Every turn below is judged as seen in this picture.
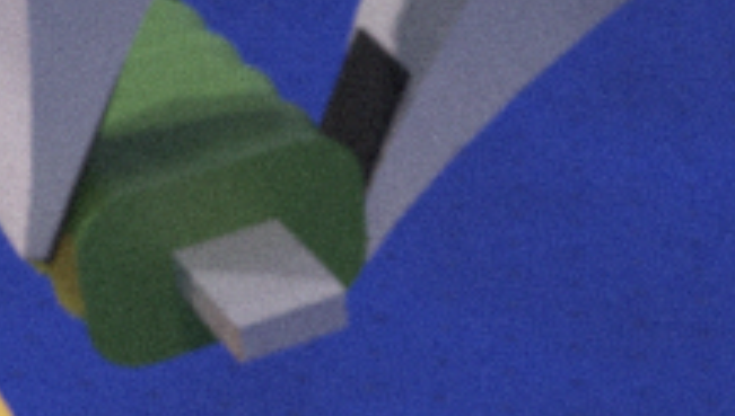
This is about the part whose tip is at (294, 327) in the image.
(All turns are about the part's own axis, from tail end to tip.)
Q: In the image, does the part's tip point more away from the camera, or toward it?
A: toward
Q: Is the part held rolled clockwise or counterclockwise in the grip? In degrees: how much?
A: 26° counterclockwise
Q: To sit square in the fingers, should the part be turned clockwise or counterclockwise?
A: clockwise
